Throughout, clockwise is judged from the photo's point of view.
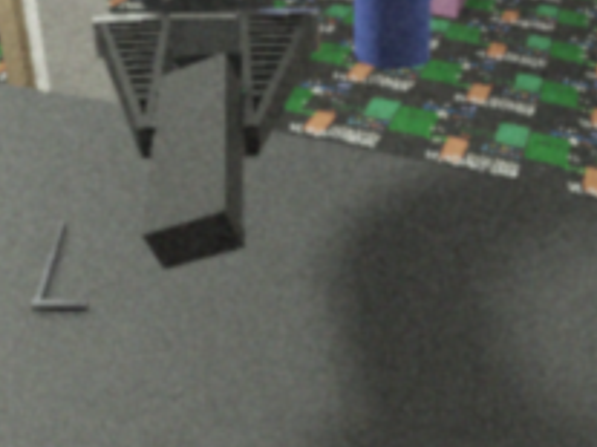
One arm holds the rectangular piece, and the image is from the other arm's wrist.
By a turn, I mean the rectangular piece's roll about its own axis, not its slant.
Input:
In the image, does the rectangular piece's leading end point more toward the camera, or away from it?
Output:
toward

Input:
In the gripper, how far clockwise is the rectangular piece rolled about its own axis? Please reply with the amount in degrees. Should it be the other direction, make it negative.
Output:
-21

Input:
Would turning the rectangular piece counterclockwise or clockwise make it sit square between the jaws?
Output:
clockwise
